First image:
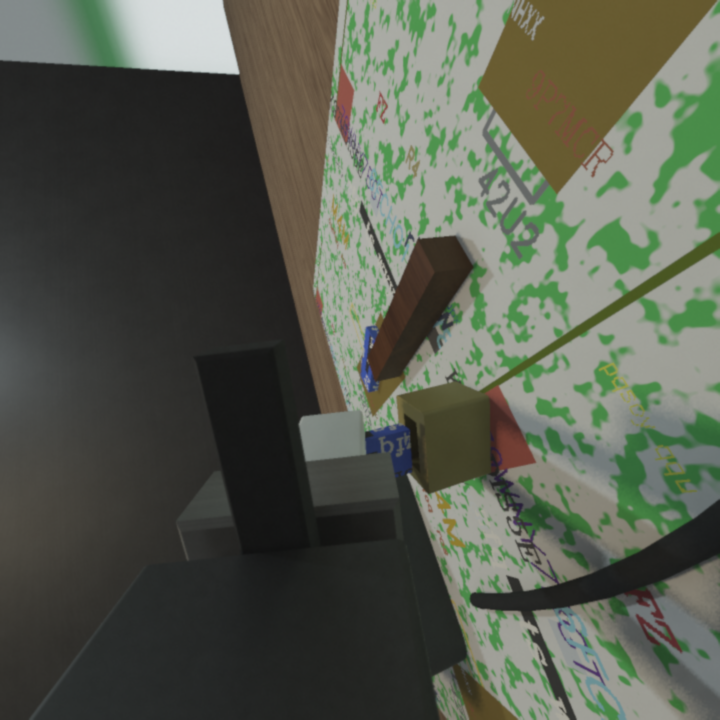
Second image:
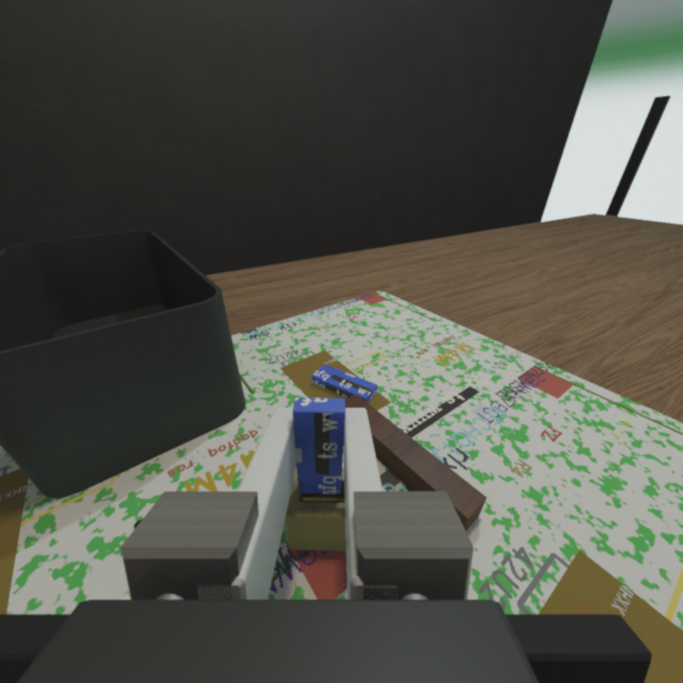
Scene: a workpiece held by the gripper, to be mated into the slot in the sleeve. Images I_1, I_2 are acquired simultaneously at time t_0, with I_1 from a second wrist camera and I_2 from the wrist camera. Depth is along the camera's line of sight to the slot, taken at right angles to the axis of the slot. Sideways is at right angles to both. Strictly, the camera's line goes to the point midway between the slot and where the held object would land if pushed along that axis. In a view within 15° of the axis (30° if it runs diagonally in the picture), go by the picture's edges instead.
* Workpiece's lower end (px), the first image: (407, 447)
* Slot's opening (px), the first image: (411, 442)
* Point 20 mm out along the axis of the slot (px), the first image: (358, 458)
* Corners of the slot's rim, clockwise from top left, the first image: (403, 412), (416, 422), (420, 473), (407, 460)
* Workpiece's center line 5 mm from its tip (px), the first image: (394, 450)
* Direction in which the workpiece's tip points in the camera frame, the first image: [0.94, -0.16, 0.30]
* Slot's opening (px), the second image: (324, 490)
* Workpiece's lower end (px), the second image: (320, 486)
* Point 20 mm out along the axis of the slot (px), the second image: (323, 457)
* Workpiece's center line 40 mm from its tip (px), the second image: (319, 412)
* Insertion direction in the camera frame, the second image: [0.00, 0.85, 0.52]
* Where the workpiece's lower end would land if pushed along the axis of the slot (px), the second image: (320, 488)
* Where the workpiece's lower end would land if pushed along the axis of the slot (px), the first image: (411, 446)
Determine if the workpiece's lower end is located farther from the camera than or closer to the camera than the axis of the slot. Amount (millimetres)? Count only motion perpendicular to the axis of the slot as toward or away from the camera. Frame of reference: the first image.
Farther, 1.8 mm
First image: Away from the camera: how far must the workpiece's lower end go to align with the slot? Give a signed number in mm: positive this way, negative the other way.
-1.8
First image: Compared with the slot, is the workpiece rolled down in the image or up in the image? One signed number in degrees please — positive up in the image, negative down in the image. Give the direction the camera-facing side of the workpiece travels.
+1
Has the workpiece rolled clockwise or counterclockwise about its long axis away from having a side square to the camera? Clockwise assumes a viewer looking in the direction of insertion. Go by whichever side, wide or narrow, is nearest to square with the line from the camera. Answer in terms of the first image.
Clockwise
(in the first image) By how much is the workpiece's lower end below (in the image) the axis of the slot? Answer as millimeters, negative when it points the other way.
+1.0
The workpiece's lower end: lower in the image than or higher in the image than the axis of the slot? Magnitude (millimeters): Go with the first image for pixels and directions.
Lower, 1.0 mm
